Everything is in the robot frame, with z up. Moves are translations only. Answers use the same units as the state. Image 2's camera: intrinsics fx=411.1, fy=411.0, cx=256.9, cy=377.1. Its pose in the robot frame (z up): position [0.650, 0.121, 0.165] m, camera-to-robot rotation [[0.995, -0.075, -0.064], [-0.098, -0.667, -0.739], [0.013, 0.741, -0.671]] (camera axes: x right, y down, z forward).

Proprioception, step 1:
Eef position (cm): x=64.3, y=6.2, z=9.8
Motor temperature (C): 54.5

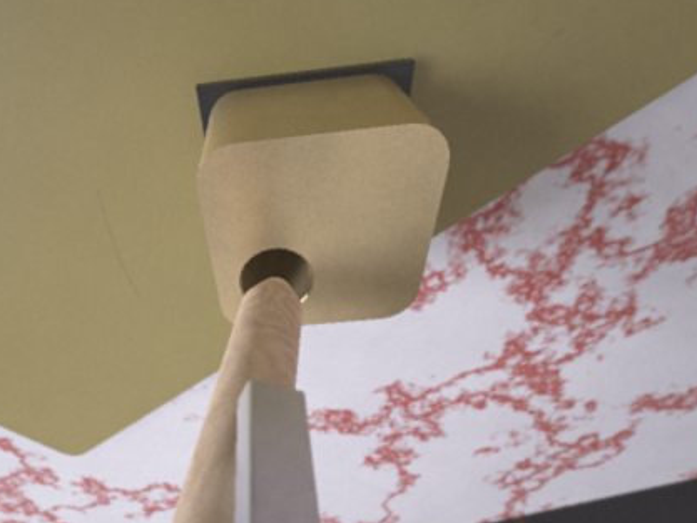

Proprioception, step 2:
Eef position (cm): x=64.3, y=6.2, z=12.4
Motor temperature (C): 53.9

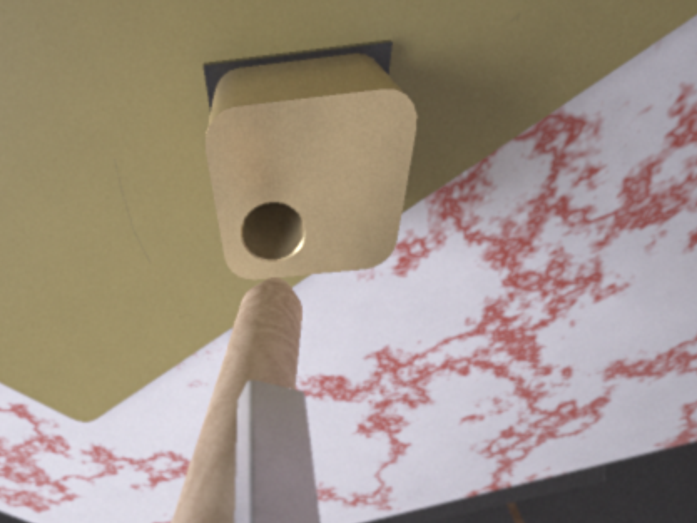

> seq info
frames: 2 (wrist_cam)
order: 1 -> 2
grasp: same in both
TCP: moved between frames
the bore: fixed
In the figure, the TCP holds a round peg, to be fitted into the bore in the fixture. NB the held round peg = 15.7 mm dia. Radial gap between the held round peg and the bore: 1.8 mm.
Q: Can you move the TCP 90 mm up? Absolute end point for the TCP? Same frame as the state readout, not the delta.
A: x=64.3, y=6.2, z=21.4
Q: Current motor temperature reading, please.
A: 53.9 C
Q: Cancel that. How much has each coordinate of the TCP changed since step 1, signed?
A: x=0.0, y=0.0, z=2.6
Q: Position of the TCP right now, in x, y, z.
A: x=64.3, y=6.2, z=12.4
